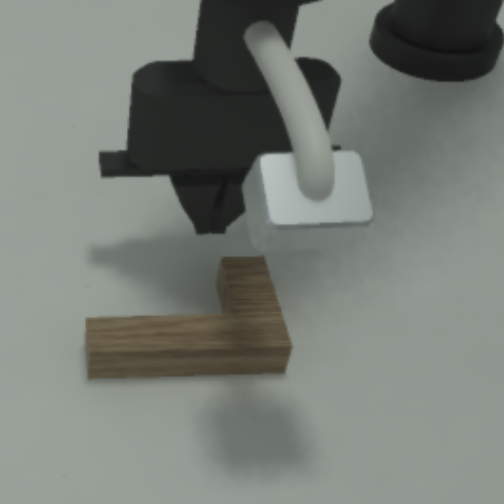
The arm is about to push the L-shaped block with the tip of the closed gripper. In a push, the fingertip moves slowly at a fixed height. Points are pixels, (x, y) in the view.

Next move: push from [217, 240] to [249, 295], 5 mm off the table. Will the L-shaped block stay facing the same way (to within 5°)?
No
